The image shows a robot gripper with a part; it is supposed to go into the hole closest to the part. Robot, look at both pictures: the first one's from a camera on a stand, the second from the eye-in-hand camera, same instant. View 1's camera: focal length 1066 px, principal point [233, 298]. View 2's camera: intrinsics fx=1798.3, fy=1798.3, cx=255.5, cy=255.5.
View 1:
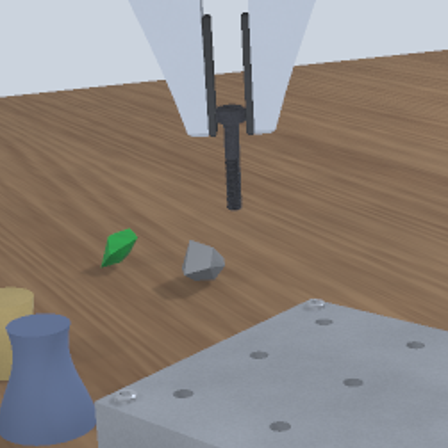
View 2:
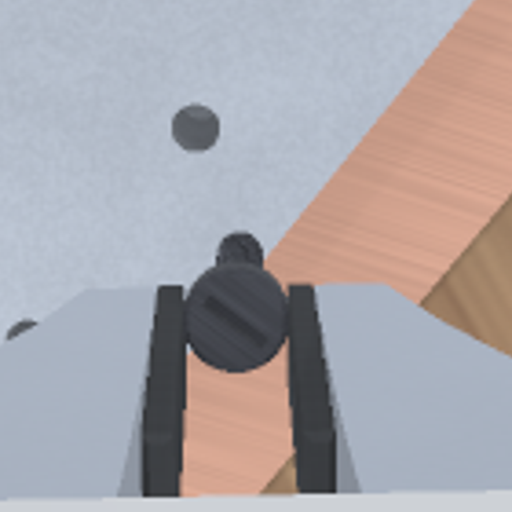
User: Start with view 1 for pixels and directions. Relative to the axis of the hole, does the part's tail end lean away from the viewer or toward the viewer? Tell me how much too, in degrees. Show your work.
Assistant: If it were straight, the part would be seen about 75° from end-on
It's seen about 69° from end-on
Its tail end leans 75 - 69 = 6° toward the viewer, so its tip points away from the viewer
So: toward, 6°

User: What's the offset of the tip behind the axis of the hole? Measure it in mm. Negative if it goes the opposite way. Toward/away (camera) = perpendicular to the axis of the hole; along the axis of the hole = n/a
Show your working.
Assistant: View 1: tip at [234, 208], hole at [258, 355]
View 2: tip at [240, 253], hole at [195, 128]
Let g be the gap along the axis, d the offset away from view 1's camera, and s the offset to the right in view 1
s ≈ -5.4 mm
In view 1 it looks 38.6 mm out along the axis: 0.92 g + 0.39 d = 38.6
In view 2 it looks 9.8 mm out along the axis: 0.23 g + 0.95 d + 0.21 s = 9.8
Solving: g = 41.3 mm, d = 1.5 mm
So: 1.5
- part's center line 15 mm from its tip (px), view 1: [232, 153]
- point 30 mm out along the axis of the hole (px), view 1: [256, 250]
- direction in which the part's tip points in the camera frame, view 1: [0.04, 0.90, 0.44]
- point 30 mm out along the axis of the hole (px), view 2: [182, 201]
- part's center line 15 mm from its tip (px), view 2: [237, 288]
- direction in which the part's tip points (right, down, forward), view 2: [0.00, -0.18, 0.98]
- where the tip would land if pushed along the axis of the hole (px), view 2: [246, 142]
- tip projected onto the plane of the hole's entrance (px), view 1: [238, 353]
